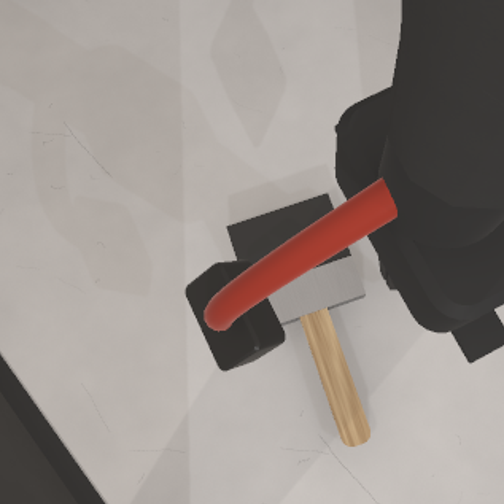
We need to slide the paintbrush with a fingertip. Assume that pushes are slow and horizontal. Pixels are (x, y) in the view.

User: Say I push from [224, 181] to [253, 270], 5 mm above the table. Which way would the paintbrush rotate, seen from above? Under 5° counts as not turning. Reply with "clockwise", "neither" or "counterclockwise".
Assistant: counterclockwise

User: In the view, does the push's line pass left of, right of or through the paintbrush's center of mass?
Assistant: Left of it

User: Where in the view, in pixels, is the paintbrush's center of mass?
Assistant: [307, 295]

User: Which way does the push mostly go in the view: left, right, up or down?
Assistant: down
